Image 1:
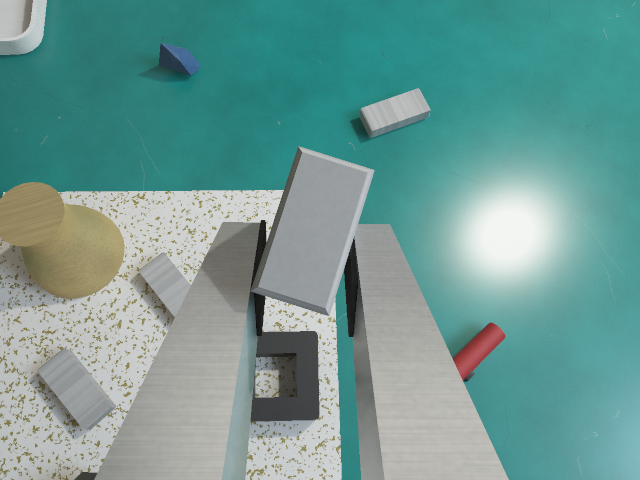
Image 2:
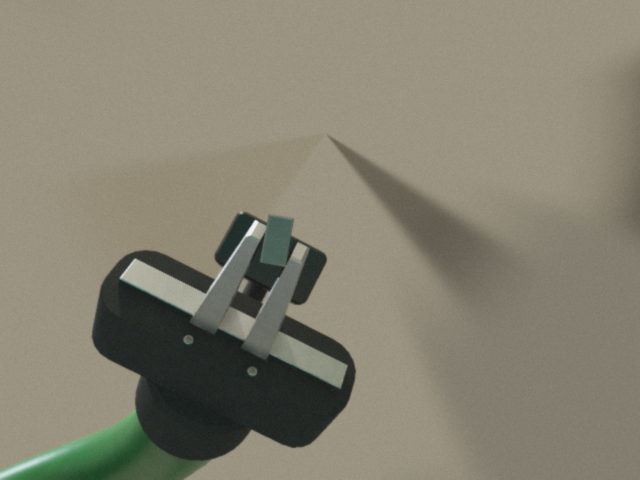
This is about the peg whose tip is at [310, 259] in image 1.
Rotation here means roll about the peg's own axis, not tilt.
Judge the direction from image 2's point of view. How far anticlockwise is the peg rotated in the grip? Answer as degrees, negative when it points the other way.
+17

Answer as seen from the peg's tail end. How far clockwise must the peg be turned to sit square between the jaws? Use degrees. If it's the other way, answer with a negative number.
-17
